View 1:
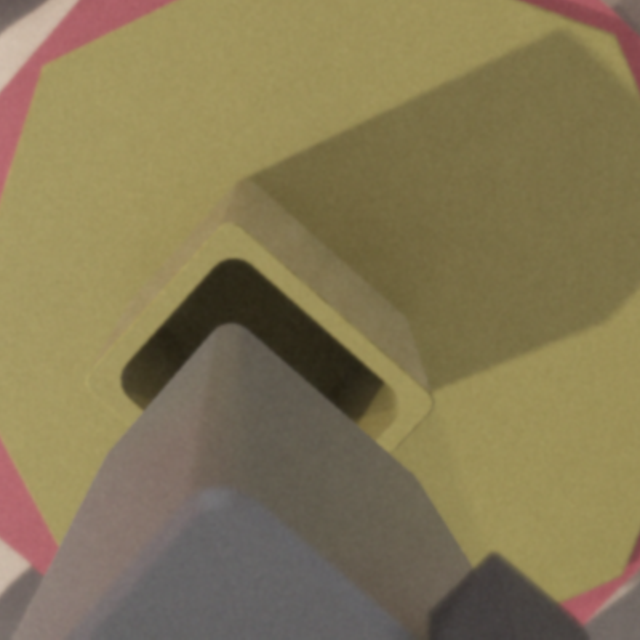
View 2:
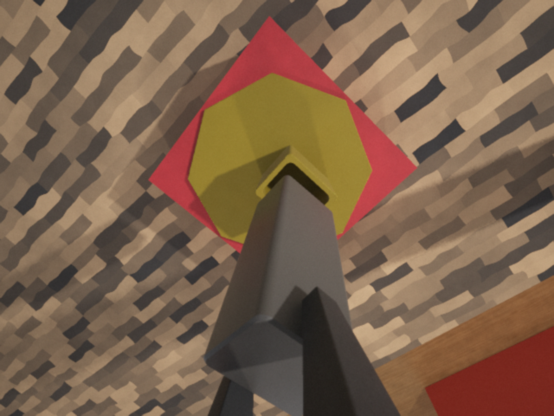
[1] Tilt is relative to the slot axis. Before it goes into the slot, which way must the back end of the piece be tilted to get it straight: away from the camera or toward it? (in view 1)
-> The back end must be tilted 9° away from the camera.

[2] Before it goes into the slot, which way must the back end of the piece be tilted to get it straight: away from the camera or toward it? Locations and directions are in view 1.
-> The back end must be tilted 9° away from the camera.

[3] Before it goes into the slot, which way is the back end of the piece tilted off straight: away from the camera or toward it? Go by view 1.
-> The back end is tilted 9° toward the camera.

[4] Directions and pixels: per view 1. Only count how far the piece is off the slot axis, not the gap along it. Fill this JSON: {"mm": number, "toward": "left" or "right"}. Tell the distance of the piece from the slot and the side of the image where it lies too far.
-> {"mm": 1.5, "toward": "right"}

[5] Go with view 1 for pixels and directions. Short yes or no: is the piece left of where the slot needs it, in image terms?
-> No

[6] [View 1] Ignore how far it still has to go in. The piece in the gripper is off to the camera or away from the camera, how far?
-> Away from the camera, 1.0 mm.

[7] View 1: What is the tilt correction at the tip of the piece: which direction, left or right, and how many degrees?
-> Right, 2°

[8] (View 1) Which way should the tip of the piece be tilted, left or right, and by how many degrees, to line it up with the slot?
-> Right, 2 degrees
